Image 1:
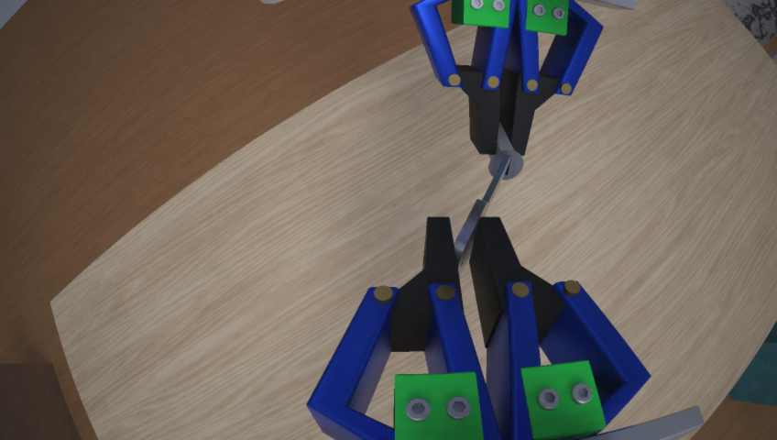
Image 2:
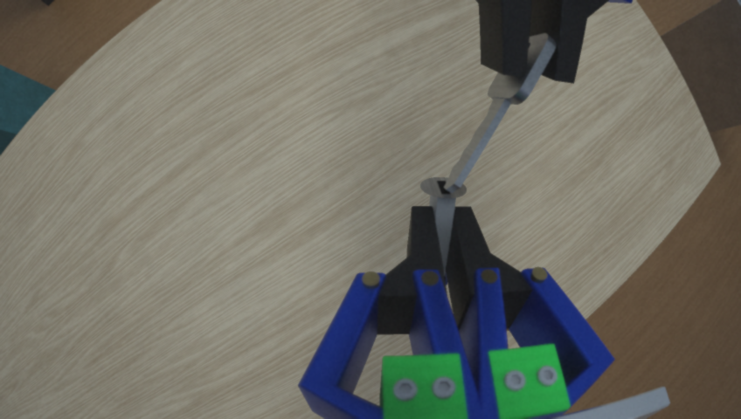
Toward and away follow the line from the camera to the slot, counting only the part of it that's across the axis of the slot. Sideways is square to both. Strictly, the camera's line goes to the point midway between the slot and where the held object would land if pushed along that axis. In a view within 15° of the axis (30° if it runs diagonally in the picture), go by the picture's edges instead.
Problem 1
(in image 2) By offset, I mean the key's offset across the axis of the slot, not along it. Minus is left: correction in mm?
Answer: -1 mm
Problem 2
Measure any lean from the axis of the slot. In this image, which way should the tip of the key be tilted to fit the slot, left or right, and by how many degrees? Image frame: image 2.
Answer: Right, 25.6 degrees
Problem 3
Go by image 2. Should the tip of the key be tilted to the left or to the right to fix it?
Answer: The tip should be tilted to the right.
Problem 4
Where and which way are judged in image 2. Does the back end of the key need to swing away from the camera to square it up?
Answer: No
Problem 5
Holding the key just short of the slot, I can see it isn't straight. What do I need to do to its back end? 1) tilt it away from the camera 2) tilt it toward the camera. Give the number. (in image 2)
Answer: 2
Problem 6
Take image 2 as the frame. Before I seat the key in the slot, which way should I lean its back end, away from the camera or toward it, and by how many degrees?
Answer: Toward the camera, by 20.0 degrees.
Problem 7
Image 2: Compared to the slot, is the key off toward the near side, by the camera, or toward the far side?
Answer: Toward the near side, 4 mm.
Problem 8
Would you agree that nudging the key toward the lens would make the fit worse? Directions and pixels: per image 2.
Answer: Yes
